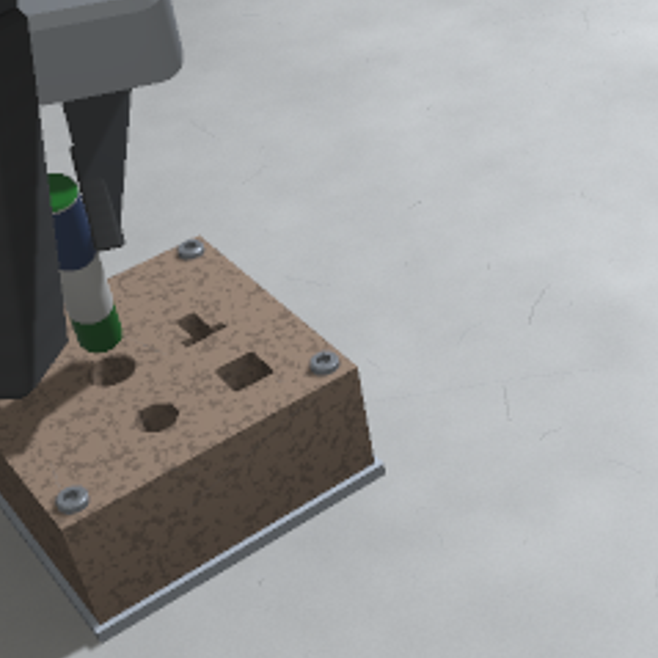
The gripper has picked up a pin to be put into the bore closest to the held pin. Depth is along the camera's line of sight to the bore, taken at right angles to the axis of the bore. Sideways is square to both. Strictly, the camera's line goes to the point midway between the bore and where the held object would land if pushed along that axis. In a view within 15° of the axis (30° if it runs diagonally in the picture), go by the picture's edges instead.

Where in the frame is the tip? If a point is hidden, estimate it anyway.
(100, 336)

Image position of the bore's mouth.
(110, 369)

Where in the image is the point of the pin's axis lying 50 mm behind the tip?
(53, 196)

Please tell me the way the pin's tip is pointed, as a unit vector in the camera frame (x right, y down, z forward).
[-0.03, 0.54, 0.84]

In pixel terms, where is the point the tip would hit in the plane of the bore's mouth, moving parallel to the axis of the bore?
(109, 361)

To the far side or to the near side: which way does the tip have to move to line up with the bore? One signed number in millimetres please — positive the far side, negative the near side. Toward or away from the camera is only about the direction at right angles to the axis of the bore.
-3

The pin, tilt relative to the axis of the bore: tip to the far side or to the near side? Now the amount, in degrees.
Far side, 17.4°

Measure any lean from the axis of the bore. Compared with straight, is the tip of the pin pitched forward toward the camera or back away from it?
The tip is pitched back away from the camera.

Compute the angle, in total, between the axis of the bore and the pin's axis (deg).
17.4°
